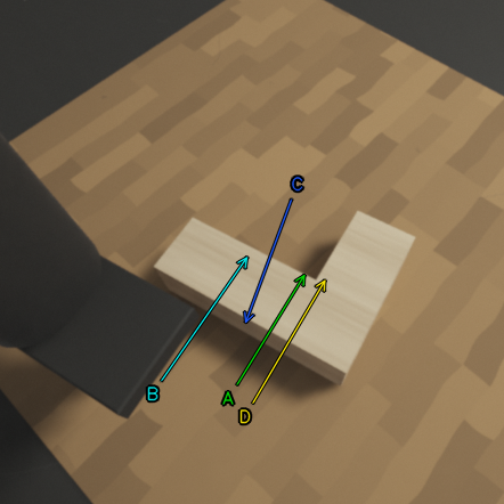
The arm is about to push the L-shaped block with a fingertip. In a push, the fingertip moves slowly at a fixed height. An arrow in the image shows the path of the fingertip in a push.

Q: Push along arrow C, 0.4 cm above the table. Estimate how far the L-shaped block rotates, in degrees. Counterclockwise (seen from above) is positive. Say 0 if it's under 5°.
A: 27
